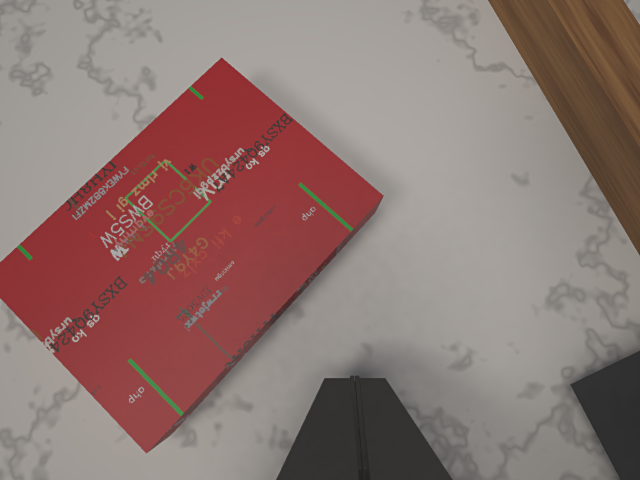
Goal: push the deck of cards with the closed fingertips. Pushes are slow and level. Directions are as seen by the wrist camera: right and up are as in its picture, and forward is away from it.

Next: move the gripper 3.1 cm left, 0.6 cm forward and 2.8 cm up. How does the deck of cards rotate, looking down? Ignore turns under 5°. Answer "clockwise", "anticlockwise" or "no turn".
no turn

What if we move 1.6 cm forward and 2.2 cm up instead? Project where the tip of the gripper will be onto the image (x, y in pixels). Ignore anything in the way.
(349, 301)
